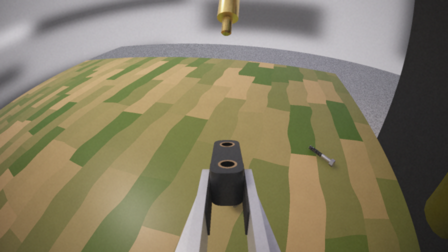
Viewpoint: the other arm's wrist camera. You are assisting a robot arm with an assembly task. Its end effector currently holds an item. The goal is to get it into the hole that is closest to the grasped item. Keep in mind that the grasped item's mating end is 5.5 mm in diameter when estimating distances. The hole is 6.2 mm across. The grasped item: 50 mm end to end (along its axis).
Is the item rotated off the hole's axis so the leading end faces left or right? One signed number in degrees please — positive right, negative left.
-5
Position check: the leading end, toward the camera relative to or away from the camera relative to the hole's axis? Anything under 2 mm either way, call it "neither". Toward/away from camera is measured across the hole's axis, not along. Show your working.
Leading end at (226, 34), hole at (227, 144)
Gap along the axis ≈ 59.2 mm
Pushed straight in, it lands at (227, 142)
Its miss has a component of 2.3 px away from the camera
Scale that way ≈ 0.59 px/mm
Offset = 2.3 / 0.59 = 3.9 mm
=> away
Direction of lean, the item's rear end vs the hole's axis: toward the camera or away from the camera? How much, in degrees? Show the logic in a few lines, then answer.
If it were straight, the item would be seen about 102° from end-on
It's seen about 123° from end-on
Its rear end leans 123 - 102 = 21° away from the camera, so its leading end points toward the camera
=> away, 21°
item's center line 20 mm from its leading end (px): (228, 6)
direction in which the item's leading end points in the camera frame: [-0.08, 0.99, -0.11]
